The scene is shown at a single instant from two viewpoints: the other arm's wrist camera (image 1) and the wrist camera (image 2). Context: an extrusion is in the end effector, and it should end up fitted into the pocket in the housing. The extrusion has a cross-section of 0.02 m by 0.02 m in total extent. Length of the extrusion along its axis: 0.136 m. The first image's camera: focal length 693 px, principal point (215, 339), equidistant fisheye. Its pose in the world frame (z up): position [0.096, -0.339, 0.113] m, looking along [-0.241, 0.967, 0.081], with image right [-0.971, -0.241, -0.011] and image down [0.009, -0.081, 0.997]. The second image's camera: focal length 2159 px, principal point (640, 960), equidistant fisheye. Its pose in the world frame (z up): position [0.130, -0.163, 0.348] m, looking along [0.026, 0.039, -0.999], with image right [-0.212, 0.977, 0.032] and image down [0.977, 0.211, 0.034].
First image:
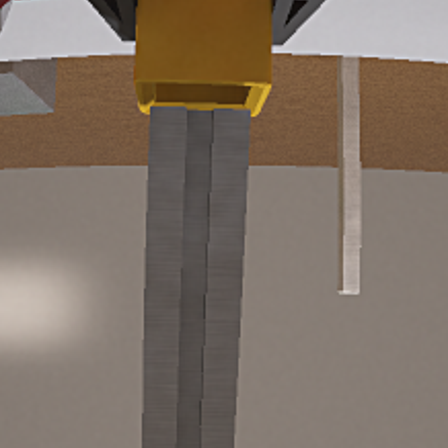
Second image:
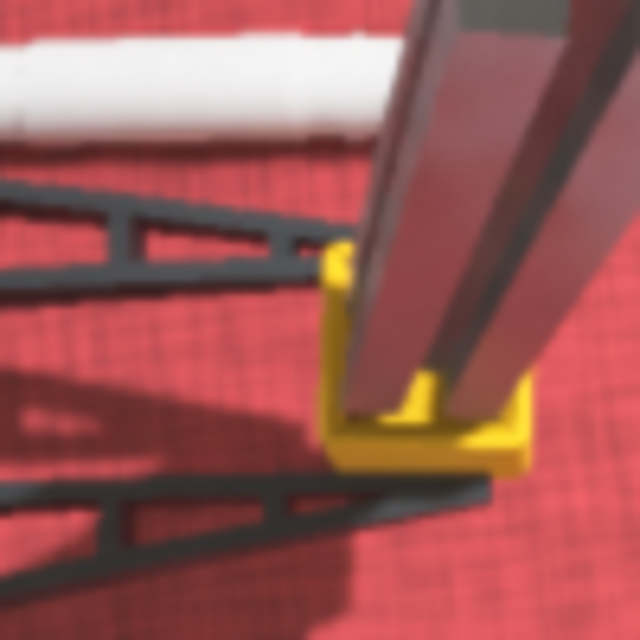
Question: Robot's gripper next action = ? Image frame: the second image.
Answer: Tilt the extrusion's rear end 9 deg left, pivoting on its leading end. Then guide it straight in.
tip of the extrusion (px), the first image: (199, 111)
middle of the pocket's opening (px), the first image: (200, 100)
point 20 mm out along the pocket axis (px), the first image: (198, 191)
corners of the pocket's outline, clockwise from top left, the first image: (150, 85), (254, 88), (244, 113), (154, 110)
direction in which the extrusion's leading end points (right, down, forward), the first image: [0.04, -0.97, -0.24]
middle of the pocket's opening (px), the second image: (424, 343)
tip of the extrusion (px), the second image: (423, 340)
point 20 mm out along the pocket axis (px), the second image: (413, 305)
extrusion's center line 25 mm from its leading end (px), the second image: (442, 294)
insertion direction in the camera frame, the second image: [-0.03, -0.05, 1.00]
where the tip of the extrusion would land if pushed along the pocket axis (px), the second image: (424, 345)
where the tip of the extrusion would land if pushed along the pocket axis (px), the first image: (199, 99)
